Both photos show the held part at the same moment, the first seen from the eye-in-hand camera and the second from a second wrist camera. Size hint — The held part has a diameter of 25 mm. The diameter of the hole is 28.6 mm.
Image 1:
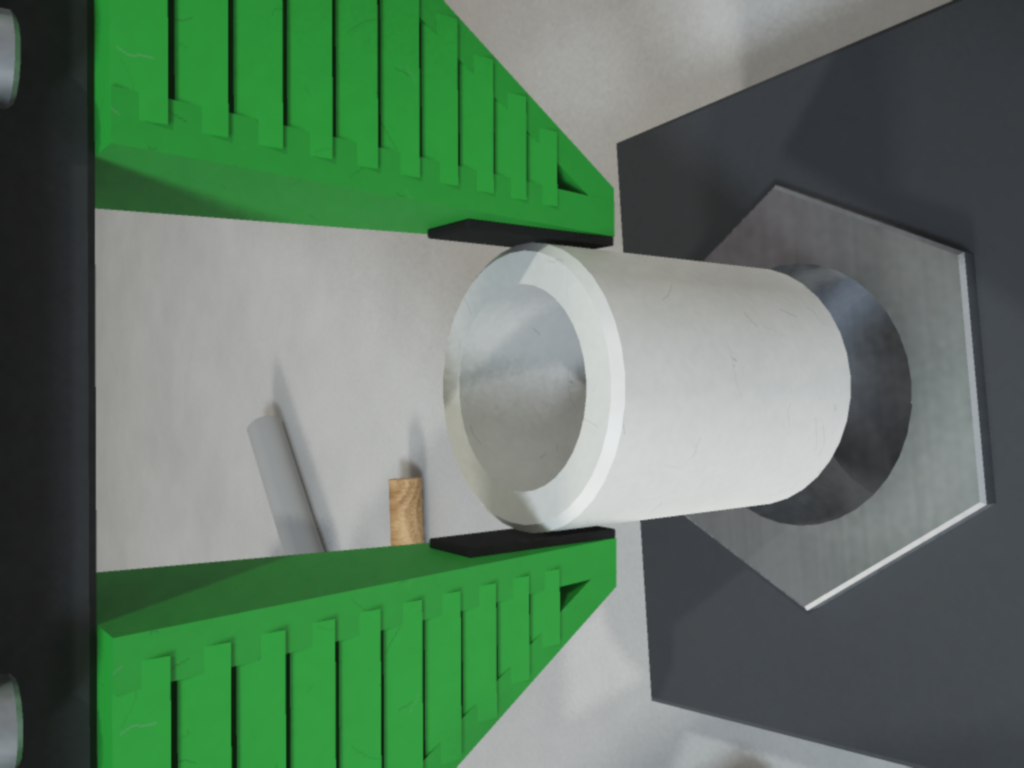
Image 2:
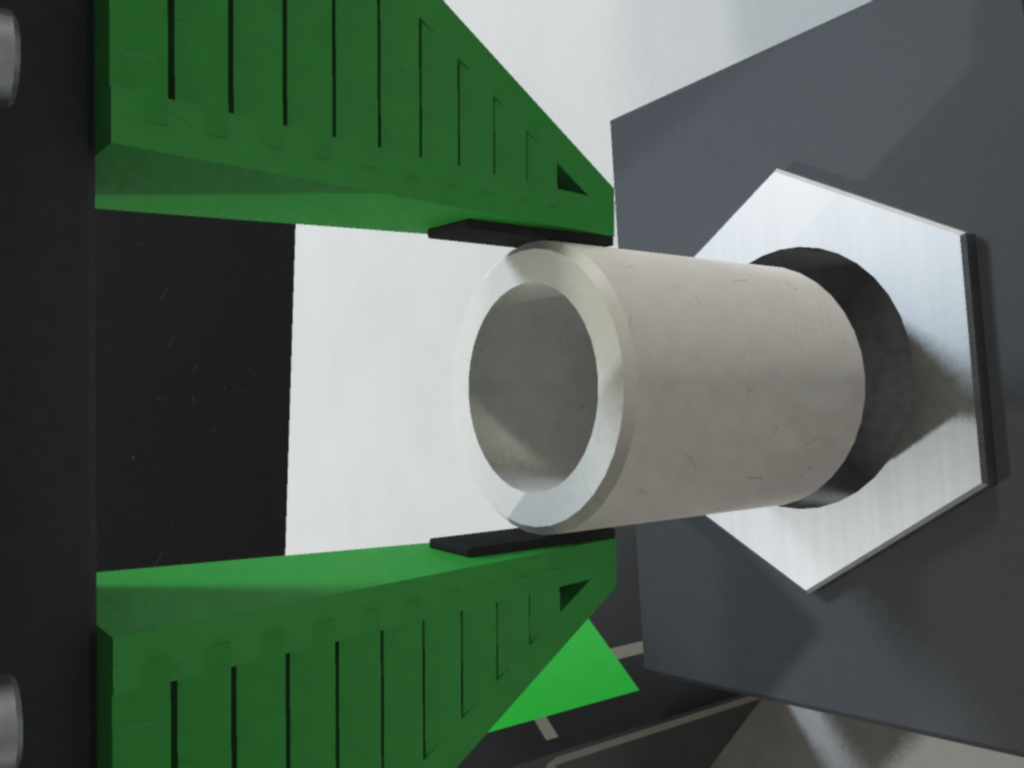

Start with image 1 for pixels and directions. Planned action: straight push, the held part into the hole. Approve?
Yes. It's lined up and straight, so slide it straight in.
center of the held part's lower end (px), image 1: (745, 386)
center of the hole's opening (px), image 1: (788, 394)
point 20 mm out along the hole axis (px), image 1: (660, 396)
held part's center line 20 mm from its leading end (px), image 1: (606, 387)
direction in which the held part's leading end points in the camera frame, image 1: [0.80, 0.00, 0.60]
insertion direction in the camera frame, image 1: [0.80, 0.00, 0.60]
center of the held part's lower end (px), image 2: (757, 386)
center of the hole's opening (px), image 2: (789, 377)
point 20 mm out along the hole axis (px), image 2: (661, 377)
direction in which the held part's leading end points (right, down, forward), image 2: [0.80, 0.00, 0.60]
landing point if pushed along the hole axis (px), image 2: (795, 386)
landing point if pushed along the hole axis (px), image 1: (783, 386)
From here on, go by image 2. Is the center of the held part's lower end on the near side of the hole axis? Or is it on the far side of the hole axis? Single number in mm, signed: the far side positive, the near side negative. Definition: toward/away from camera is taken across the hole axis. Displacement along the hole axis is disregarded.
-0.7
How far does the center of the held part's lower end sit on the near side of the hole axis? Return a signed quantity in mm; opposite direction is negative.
0.7
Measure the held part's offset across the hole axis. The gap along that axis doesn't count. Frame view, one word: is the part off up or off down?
down
